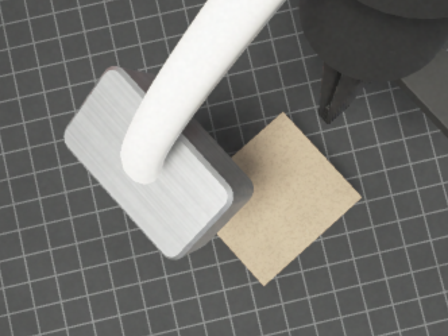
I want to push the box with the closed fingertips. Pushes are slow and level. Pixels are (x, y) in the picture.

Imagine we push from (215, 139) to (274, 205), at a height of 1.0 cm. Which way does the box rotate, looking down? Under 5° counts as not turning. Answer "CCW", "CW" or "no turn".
no turn
